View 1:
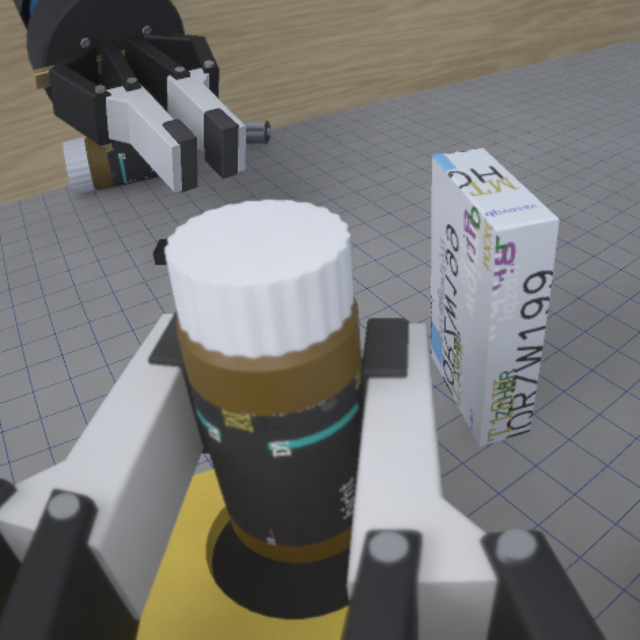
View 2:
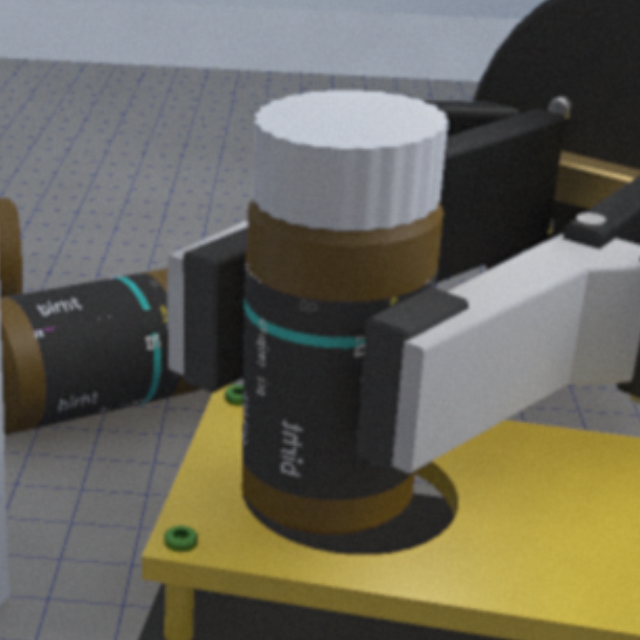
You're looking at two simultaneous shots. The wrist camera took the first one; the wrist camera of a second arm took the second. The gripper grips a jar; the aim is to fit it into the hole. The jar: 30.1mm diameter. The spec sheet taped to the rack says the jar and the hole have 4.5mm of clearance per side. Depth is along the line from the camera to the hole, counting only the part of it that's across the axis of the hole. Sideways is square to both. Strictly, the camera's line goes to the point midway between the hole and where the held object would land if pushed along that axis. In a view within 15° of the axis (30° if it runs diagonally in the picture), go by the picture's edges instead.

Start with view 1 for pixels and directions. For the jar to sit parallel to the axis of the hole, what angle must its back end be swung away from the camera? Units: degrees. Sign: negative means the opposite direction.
1
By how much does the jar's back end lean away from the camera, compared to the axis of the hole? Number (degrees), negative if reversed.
-1
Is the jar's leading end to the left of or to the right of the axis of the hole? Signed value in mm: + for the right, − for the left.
3
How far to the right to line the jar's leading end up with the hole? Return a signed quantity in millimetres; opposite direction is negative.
-3
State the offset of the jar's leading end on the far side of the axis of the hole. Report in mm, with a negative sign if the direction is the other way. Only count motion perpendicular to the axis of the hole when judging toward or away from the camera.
6
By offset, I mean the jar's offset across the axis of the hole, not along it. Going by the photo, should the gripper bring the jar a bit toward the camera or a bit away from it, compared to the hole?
A bit toward the camera, 6 mm.
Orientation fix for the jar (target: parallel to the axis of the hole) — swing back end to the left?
yes
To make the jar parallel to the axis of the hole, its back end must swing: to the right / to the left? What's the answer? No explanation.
left
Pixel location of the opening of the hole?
(297, 540)
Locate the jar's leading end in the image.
(301, 510)
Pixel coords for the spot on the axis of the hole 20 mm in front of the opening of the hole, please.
(279, 480)
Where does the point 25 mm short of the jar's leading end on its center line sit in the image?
(285, 430)
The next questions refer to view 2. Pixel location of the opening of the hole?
(349, 491)
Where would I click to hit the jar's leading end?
(326, 493)
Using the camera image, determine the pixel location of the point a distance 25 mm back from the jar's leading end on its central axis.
(334, 366)
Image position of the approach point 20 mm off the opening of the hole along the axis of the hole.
(360, 394)
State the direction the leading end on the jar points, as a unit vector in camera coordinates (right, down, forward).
[0.02, 0.82, 0.57]
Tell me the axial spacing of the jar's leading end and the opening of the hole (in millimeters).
2 mm
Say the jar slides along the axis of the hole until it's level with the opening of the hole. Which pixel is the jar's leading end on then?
(325, 504)
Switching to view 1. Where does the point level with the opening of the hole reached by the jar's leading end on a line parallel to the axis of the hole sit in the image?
(303, 517)
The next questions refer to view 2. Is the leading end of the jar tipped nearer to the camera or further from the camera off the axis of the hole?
nearer
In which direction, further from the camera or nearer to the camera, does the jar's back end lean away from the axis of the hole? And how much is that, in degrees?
further, 2 degrees
